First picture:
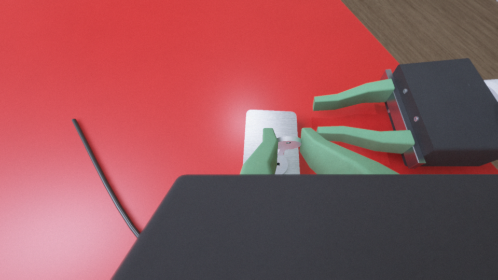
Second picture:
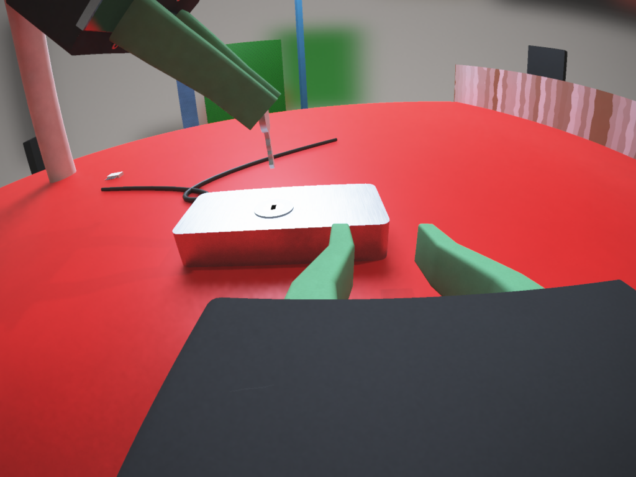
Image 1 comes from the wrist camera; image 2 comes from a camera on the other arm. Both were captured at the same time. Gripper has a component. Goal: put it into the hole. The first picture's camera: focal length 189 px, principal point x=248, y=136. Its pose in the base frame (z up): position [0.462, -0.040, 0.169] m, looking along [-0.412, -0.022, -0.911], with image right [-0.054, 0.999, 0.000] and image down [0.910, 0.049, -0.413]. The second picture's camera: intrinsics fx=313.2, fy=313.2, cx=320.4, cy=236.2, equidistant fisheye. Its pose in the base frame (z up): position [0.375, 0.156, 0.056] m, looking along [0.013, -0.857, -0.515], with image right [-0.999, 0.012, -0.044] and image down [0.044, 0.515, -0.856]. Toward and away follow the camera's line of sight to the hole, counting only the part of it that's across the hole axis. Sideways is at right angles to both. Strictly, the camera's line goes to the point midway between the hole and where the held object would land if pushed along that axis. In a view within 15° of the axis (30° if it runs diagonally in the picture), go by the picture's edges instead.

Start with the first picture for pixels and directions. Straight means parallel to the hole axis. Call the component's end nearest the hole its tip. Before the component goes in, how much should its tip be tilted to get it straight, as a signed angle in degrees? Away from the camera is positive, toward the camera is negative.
-3°

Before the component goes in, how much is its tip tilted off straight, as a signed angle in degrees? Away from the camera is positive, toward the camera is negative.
+3°

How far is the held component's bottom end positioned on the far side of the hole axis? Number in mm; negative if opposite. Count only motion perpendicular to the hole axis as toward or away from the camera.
2.1

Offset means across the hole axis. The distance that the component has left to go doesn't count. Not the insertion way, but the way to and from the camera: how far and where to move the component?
2.1 mm closer to the camera

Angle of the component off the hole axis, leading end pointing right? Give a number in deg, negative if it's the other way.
-2

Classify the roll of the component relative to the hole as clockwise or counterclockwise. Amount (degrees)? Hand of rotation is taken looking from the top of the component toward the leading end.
Can't tell exactly from this view: probably between 14° clockwise and 18° counterclockwise. A closer look or another angle would help.
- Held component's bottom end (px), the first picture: x=280, y=154
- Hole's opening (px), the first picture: x=276, y=163
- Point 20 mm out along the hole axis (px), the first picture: x=279, y=158
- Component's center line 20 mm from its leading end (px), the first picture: x=283, y=148
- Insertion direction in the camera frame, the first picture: [0.00, 0.41, 0.91]
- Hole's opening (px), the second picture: x=273, y=207
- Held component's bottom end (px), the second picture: x=272, y=168
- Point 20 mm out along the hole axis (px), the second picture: x=269, y=176
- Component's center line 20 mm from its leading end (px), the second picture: x=266, y=134
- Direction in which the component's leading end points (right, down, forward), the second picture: [0.10, 0.85, 0.52]
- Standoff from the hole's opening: 24.9 mm
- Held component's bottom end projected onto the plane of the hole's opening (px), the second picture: x=277, y=207
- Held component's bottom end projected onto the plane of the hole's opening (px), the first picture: x=276, y=162
